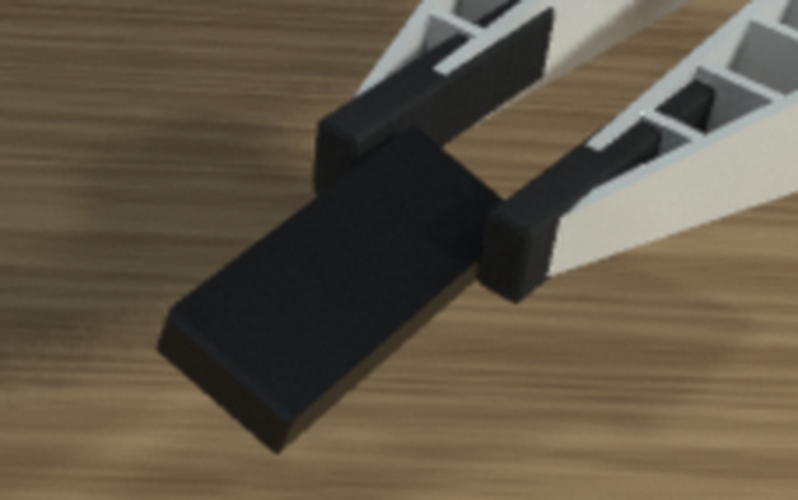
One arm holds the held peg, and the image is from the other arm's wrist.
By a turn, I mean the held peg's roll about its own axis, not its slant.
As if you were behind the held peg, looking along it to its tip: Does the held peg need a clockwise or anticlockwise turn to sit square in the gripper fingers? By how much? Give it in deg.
clockwise, 17 deg
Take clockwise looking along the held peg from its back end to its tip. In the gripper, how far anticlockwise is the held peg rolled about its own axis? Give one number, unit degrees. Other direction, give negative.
+17
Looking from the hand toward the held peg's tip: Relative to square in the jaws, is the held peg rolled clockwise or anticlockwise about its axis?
anticlockwise
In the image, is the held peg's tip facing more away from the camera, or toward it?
toward
